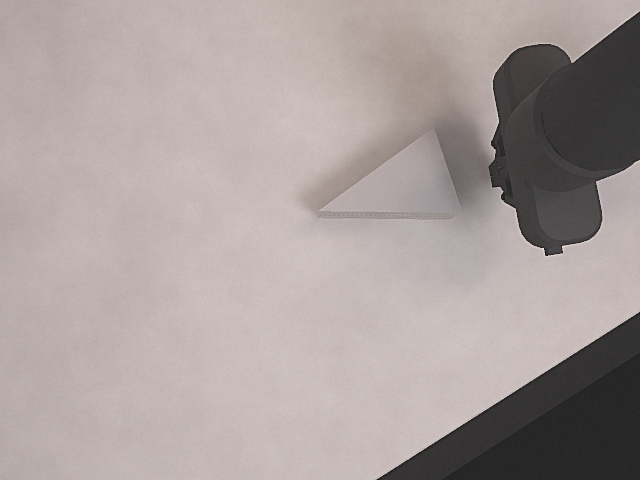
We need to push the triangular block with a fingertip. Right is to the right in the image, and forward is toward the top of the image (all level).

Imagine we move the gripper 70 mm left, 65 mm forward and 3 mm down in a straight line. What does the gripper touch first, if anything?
The triangular block
